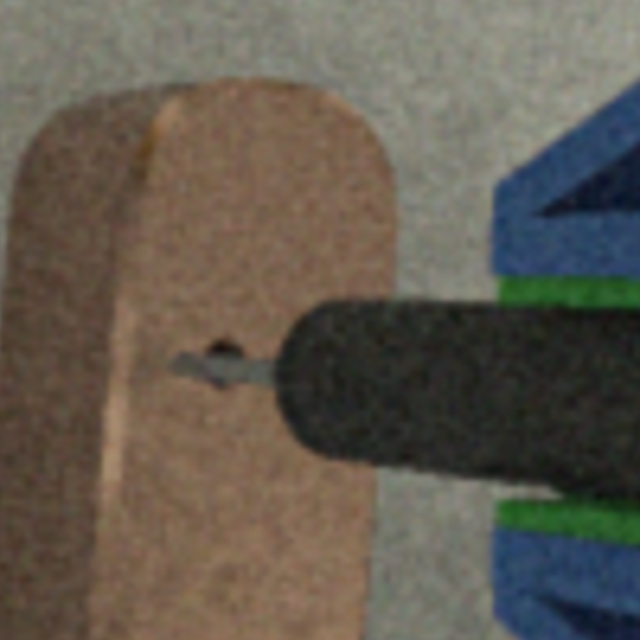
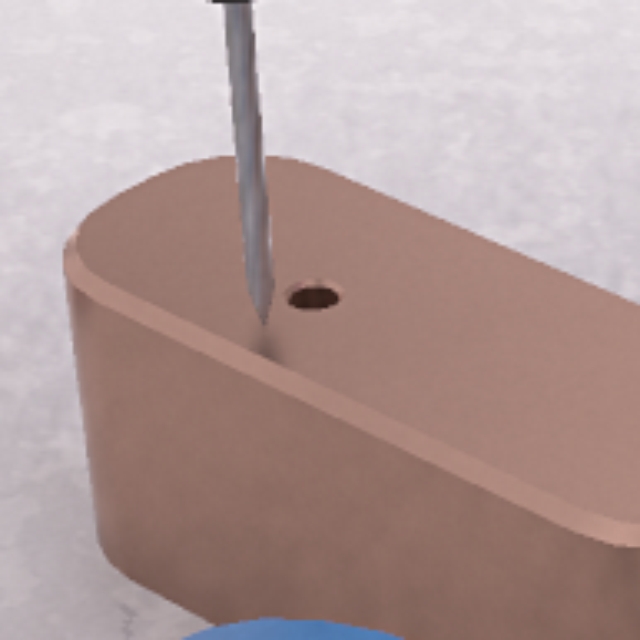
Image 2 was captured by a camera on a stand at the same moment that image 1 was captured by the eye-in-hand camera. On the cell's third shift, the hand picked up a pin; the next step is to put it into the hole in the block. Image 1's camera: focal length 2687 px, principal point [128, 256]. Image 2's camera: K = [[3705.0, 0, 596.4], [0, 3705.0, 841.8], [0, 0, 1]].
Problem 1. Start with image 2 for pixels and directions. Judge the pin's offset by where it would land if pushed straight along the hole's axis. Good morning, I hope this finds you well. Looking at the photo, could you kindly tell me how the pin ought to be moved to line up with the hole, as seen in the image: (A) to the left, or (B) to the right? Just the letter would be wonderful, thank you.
B
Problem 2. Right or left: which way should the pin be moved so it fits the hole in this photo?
right
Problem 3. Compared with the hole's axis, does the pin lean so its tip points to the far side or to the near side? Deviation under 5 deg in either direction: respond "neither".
neither
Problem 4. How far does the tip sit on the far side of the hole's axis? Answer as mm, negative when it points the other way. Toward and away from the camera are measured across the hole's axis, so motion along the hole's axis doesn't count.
-3.6
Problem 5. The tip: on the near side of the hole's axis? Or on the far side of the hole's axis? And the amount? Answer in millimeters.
Near side, 3.6 mm
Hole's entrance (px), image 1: [227, 364]
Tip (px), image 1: [165, 364]
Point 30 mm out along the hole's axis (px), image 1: [443, 382]
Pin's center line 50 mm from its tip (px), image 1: [564, 397]
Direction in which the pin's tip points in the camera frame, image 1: [-0.42, 0.00, 0.91]
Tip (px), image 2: [264, 324]
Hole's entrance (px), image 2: [313, 294]
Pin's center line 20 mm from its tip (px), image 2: [240, 42]
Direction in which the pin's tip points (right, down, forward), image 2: [0.02, 0.78, 0.62]
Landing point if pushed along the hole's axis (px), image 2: [264, 326]
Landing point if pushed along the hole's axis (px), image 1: [164, 364]
